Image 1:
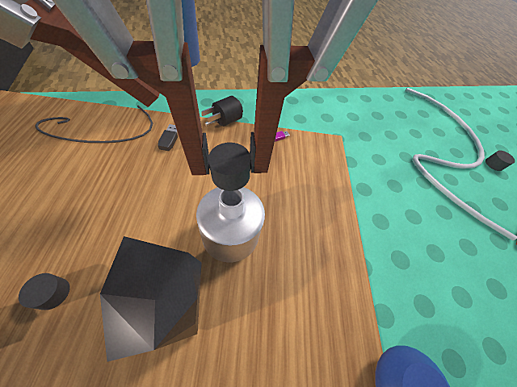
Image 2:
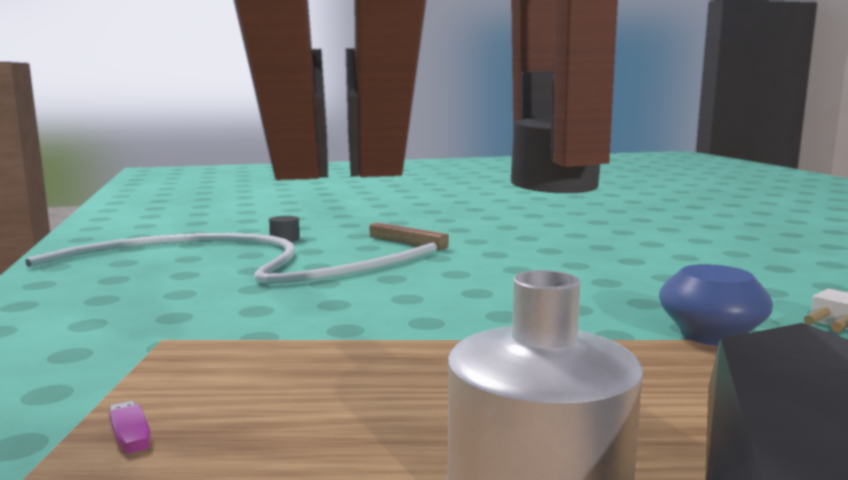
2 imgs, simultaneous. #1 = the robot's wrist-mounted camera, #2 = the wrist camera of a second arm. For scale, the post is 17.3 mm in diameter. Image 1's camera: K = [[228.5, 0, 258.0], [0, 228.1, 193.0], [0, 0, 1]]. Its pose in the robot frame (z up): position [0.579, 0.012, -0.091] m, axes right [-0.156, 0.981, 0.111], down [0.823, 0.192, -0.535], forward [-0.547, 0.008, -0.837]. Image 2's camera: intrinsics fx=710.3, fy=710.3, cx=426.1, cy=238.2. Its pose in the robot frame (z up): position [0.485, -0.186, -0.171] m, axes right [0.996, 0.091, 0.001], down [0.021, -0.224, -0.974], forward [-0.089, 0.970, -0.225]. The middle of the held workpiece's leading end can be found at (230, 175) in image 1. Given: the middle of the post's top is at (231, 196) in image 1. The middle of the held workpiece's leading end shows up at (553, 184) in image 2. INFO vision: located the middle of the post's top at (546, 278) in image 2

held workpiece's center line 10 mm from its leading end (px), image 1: (230, 164)
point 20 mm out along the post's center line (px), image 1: (232, 179)
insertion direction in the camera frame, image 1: [-0.11, 0.54, 0.84]
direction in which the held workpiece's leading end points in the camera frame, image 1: [-0.06, 0.52, 0.85]
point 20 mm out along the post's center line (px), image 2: (549, 203)
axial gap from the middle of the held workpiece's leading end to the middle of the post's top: 25.0 mm
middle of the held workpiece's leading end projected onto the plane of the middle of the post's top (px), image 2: (550, 279)
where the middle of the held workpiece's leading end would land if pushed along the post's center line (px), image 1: (230, 197)
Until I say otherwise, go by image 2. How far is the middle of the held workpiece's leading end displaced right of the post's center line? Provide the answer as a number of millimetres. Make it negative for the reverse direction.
0.8
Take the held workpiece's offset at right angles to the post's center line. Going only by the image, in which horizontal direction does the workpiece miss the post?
Rightward
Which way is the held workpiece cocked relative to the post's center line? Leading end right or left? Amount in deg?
2° left
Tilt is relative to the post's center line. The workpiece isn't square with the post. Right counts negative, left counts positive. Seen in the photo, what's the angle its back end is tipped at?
-2°
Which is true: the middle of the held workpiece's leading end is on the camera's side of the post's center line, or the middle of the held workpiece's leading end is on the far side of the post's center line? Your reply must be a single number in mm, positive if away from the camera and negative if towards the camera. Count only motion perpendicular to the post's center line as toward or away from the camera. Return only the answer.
-0.5
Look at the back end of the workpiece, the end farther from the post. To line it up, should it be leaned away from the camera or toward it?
Away
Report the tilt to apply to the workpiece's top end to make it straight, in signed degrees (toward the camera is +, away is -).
-3°
